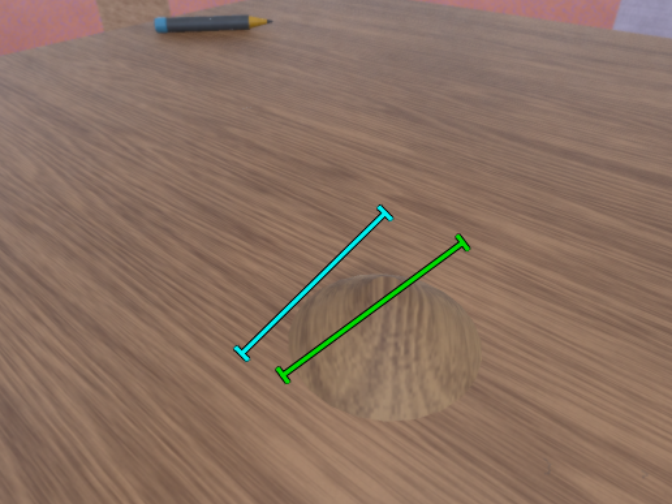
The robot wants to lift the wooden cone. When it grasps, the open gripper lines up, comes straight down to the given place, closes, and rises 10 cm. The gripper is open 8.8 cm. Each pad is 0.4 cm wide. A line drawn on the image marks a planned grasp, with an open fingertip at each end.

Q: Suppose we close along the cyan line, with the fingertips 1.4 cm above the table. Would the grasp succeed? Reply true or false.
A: false
